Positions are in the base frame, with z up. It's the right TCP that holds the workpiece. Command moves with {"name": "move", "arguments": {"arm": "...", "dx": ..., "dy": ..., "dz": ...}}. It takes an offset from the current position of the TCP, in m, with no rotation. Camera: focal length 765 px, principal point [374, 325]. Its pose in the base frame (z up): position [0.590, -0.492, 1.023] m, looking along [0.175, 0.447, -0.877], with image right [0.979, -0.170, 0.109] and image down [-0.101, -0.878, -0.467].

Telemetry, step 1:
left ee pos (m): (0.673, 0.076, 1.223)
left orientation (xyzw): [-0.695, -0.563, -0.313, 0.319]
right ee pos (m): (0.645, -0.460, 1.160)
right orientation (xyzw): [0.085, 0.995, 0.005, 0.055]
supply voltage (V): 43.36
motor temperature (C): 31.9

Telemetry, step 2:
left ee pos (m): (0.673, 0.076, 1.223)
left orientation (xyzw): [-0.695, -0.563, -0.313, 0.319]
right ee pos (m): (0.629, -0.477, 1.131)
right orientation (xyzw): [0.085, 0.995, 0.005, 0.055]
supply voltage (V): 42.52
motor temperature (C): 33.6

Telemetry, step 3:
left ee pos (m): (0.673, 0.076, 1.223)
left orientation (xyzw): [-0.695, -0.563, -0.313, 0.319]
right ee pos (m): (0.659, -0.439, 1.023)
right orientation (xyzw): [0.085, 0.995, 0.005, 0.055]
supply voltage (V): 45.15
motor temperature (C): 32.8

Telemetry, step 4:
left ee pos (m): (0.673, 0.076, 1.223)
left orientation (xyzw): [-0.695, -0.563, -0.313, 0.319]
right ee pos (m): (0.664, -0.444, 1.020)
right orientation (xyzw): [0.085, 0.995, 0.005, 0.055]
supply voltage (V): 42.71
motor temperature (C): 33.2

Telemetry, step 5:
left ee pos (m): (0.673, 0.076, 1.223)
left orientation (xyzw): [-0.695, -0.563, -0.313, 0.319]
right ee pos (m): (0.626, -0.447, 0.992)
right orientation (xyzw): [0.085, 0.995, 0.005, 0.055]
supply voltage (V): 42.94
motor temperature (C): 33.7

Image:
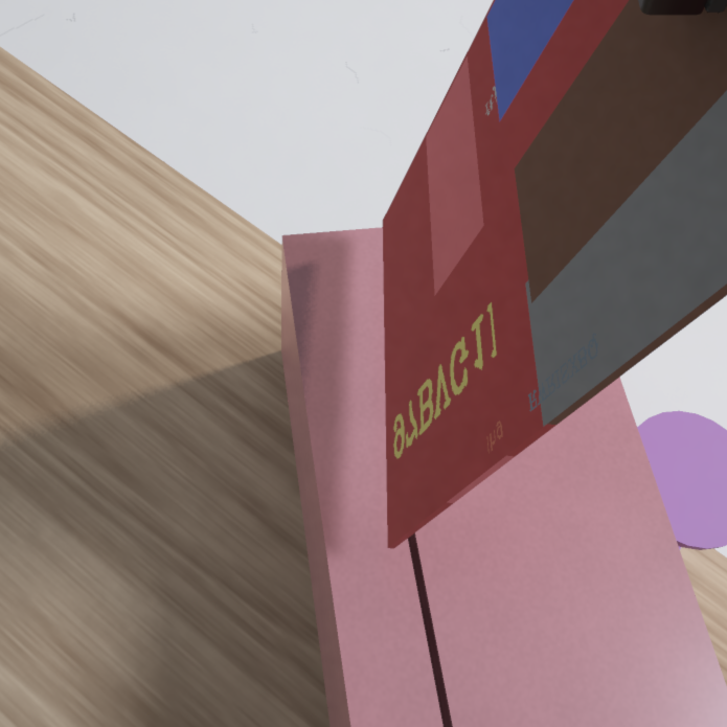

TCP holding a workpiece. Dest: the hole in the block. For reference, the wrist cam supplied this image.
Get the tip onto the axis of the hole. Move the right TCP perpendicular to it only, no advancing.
{"name": "move", "arguments": {"arm": "right", "dx": 0.000, "dy": -0.043, "dz": 0.000}}

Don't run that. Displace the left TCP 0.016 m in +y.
{"name": "move", "arguments": {"arm": "left", "dx": 0.000, "dy": 0.016, "dz": 0.000}}
